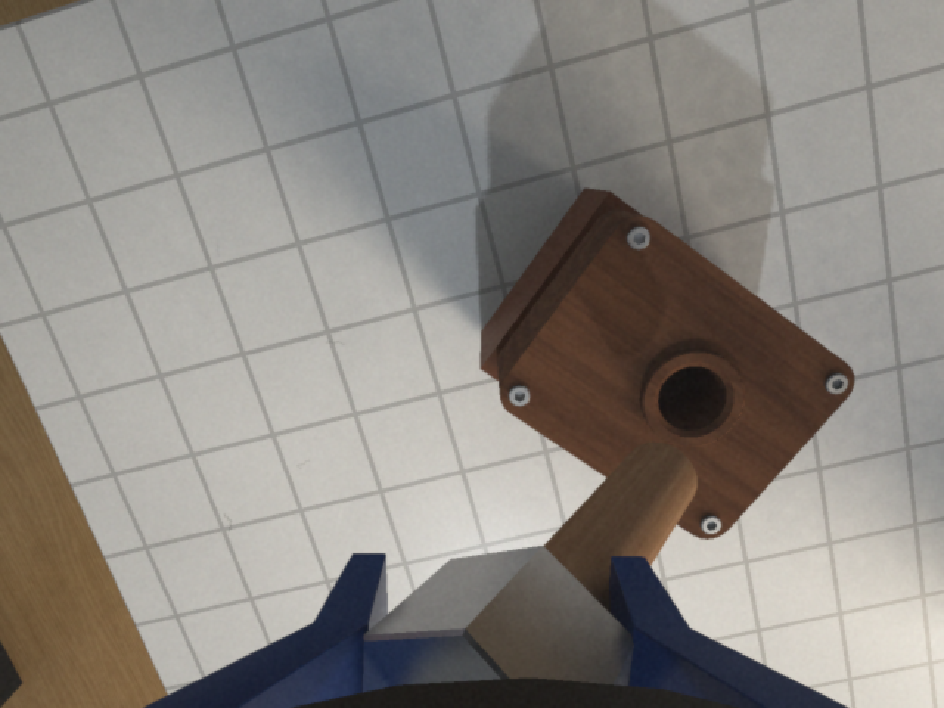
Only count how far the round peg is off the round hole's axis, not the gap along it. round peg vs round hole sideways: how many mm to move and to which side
14.4 mm, right
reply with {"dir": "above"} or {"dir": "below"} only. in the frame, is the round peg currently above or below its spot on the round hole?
{"dir": "below"}
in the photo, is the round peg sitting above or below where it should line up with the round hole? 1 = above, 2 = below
2
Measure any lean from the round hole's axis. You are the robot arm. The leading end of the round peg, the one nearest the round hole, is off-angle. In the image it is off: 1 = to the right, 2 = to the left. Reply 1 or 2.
1
